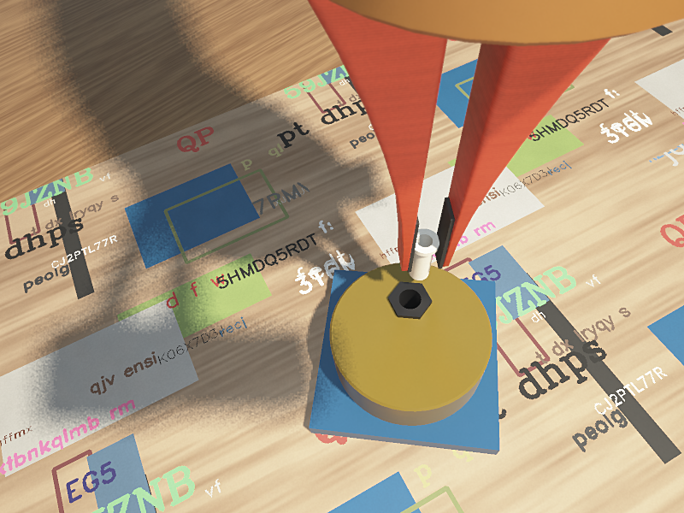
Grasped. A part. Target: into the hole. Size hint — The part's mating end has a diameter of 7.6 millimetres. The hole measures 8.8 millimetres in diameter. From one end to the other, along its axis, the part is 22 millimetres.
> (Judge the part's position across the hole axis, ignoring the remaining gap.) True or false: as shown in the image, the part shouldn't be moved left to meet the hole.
False
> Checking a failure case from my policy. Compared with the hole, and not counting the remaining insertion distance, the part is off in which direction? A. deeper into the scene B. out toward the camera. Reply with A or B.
A
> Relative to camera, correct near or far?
Near
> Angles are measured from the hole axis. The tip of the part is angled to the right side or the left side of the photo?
It is angled to the left side.
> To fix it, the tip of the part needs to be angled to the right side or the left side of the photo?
It needs to be angled to the right side.
